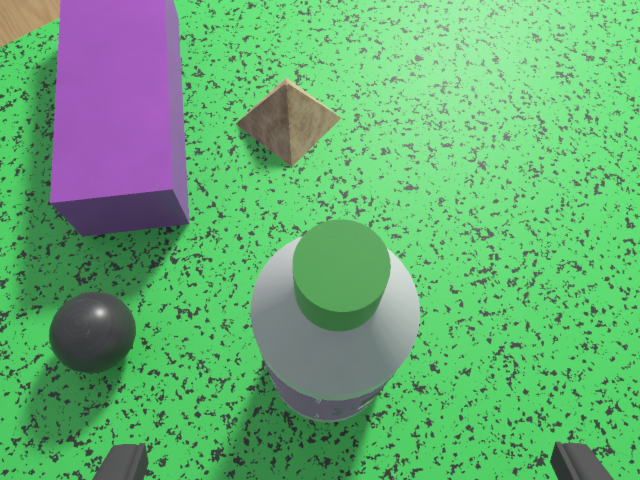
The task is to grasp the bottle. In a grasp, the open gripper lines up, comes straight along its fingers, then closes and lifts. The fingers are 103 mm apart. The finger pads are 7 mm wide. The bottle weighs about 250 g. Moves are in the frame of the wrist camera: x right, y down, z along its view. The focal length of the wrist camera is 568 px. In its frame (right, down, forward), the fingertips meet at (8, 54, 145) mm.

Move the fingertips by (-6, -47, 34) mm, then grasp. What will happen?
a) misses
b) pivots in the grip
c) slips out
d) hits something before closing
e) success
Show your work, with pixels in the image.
Open fingertips: (160, 262) and (487, 262)
Their height above the table: 136 mm
Way in: clear.
The fingers overlap it by 26 mm from their tips.
Width at the pads: 27 mm
Once gripped, the pads press on it head-on.
Weight: about 250 g
Center of mass: (331, 335)
The pads can hold that.
Answer: e

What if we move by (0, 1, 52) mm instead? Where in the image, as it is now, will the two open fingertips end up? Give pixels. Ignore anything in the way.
(193, 399) and (490, 399)

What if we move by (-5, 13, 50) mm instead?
(177, 435) and (477, 434)
